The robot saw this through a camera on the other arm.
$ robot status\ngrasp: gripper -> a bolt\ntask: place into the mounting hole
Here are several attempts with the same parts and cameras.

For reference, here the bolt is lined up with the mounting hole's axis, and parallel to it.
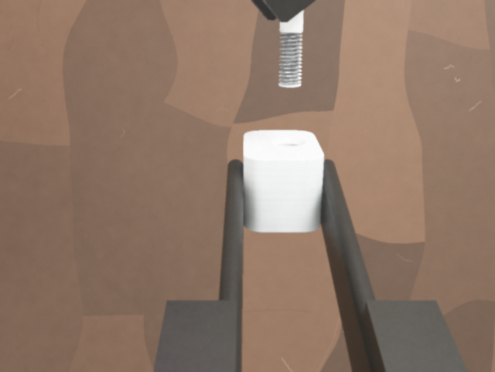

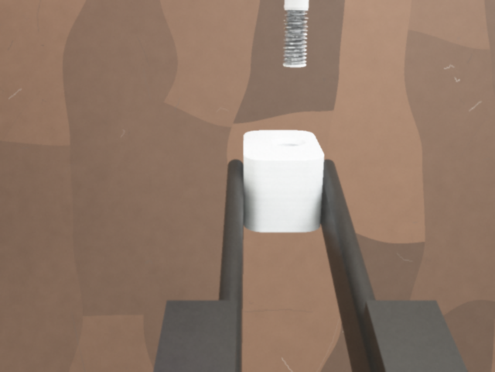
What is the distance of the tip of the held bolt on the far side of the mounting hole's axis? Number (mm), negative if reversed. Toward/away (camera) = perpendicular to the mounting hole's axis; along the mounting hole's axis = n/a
-3

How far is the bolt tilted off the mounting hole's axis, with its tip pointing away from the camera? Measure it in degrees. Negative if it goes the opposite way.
0

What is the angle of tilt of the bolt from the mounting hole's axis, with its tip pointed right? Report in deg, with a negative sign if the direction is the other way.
0
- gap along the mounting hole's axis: 27 mm

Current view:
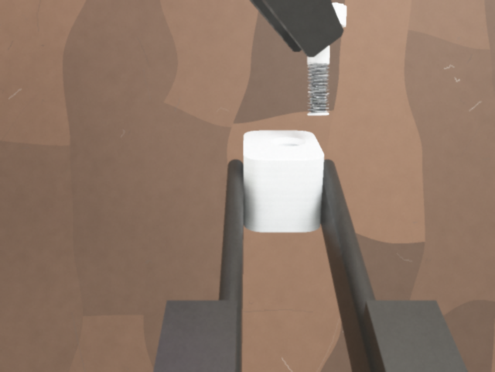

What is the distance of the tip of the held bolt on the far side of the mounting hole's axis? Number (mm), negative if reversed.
5

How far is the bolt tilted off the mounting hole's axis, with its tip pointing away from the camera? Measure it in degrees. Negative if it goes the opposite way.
-12

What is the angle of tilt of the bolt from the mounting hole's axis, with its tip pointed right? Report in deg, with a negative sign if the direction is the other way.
2
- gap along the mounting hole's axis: 9 mm

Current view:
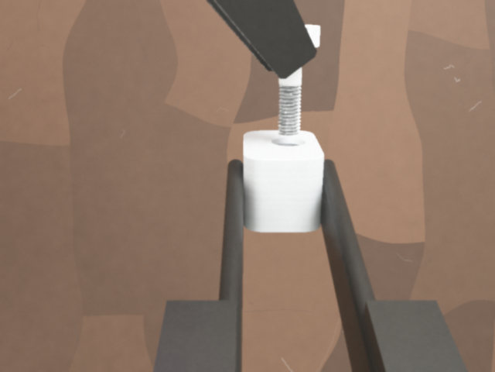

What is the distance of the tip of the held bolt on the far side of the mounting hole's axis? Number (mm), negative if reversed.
-1

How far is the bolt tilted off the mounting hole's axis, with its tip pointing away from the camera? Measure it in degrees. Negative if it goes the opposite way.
0

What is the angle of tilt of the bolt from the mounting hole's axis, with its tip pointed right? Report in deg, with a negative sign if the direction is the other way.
0
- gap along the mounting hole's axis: 3 mm

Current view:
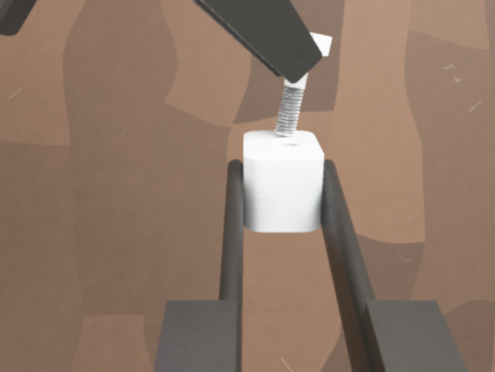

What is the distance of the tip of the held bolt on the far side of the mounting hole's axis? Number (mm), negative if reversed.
10

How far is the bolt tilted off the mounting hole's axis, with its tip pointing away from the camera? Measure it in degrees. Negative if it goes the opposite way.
-2

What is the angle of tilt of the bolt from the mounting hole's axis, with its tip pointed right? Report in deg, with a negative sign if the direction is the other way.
-10
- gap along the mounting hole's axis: 1 mm

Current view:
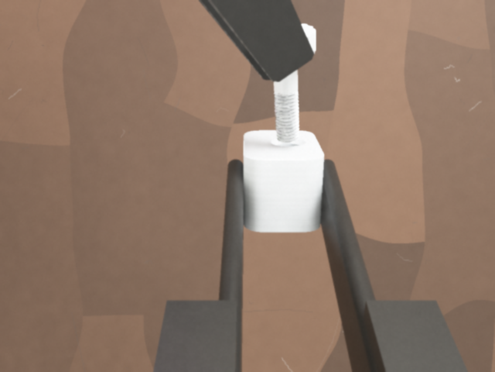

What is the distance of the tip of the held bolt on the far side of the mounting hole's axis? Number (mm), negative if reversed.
-7

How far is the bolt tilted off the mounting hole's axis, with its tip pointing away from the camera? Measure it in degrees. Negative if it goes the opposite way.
14

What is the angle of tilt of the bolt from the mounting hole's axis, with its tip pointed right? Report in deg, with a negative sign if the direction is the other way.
3
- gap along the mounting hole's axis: 3 mm

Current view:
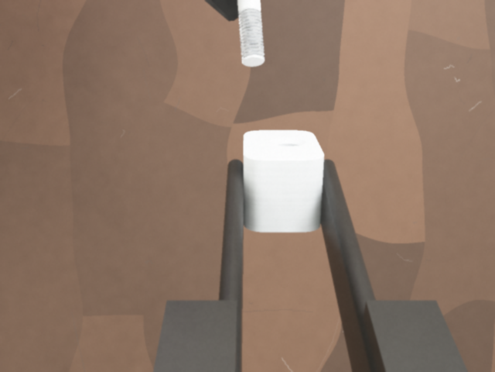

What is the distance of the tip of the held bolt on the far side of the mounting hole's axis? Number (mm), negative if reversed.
-2

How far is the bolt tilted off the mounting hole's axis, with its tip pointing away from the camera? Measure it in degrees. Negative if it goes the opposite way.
-31

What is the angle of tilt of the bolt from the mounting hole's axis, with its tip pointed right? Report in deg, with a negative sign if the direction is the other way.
5
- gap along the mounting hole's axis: 28 mm

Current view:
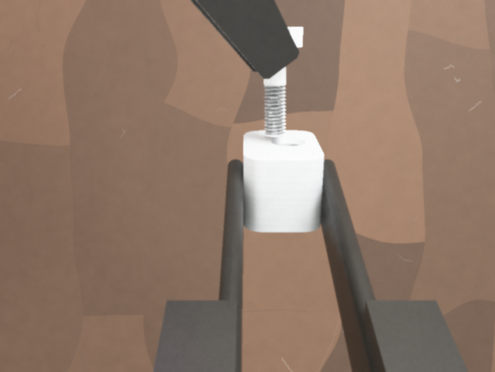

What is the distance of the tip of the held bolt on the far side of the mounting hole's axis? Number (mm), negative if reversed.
2

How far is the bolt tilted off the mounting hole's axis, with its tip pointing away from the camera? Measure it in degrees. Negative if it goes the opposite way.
-2

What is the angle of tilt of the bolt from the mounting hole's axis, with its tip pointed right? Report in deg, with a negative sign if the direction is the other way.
1
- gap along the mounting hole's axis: 2 mm
